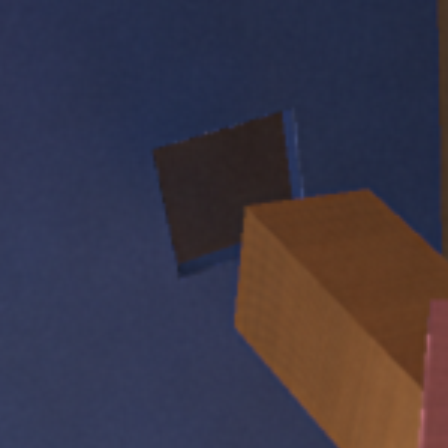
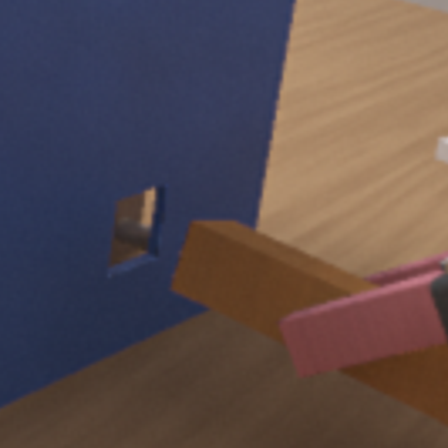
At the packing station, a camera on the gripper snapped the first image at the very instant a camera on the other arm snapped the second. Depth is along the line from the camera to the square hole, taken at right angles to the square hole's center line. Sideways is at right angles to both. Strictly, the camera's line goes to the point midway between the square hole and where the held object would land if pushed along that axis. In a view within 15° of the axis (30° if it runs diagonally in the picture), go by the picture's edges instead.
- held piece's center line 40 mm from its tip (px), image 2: [405, 349]
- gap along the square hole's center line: 12 mm

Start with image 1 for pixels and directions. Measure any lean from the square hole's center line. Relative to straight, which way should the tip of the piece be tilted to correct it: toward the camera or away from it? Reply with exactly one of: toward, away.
away

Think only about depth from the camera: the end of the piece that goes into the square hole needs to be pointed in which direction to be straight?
Away from the camera
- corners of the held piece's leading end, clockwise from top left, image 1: [247, 208], [357, 192], [341, 294], [237, 315]
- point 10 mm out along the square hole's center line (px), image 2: [186, 249]
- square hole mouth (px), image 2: [137, 230]
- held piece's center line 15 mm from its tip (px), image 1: [391, 351]

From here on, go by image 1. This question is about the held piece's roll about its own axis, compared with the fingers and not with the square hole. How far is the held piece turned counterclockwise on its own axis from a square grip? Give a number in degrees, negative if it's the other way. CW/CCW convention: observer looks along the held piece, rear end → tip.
-13
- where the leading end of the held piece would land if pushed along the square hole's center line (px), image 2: [139, 229]
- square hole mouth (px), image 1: [235, 195]
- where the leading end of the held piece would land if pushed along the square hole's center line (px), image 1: [234, 190]
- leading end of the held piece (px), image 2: [199, 252]
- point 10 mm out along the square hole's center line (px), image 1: [286, 246]
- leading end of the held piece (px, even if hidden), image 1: [297, 254]

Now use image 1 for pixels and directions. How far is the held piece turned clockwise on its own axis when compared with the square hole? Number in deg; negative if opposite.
12

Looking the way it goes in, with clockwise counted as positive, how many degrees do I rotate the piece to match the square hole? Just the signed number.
-12
